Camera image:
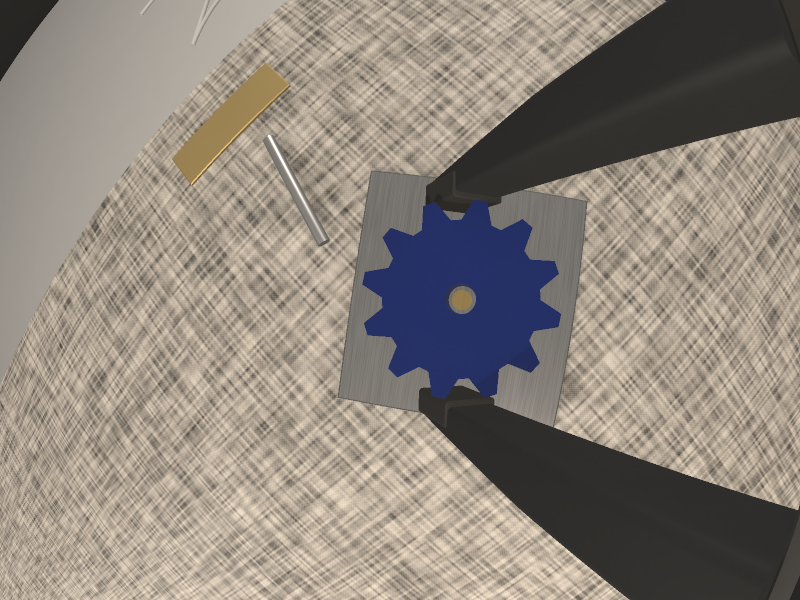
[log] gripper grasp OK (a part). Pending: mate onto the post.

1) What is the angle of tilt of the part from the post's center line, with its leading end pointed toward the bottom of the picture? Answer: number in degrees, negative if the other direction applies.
2

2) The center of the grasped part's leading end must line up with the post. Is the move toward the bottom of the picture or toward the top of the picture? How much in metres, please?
0.0001 m down

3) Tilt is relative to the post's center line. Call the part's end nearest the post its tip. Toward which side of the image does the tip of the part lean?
Right

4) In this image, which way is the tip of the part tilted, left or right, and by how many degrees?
Right, 4 degrees

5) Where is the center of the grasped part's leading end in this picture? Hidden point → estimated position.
x=462, y=300

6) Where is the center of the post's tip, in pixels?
x=462, y=300

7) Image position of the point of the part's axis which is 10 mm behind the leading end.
x=460, y=299

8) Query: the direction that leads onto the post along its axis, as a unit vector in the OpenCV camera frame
[0.12, 0.00, 0.99]

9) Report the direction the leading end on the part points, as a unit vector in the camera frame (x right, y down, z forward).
[0.19, 0.03, 0.98]

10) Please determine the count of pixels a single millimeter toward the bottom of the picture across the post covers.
3.0

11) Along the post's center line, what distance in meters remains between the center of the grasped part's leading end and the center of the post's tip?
Unclear from nearly end-on: about 0.0080 to 0.0240 m. A look from the side would settle it.

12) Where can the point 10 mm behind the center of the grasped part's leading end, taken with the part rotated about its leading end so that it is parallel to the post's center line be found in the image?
x=463, y=300

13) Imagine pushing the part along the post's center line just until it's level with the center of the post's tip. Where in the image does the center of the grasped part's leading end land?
x=461, y=299
